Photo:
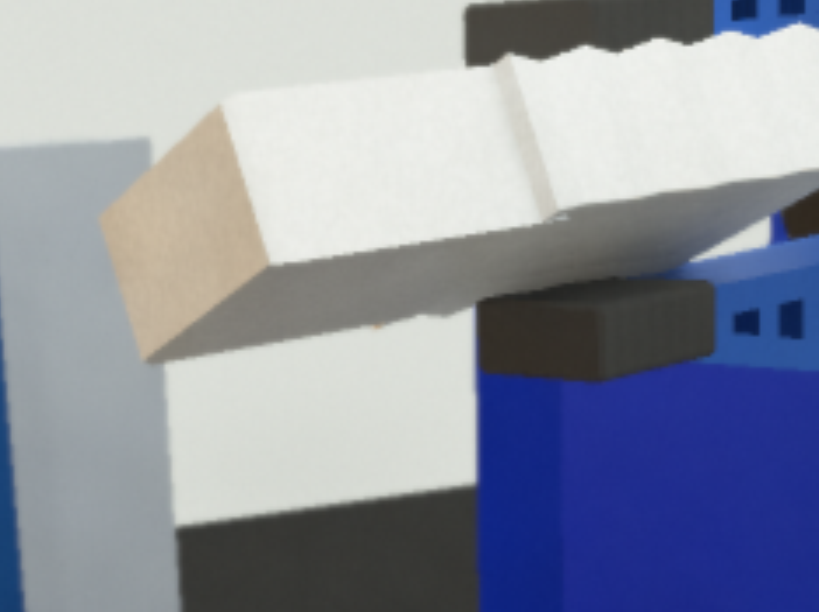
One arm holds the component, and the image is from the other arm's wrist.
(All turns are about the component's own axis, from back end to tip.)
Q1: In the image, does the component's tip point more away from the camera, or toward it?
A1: Toward

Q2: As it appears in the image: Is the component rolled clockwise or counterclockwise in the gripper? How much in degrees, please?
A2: 23.4° counterclockwise
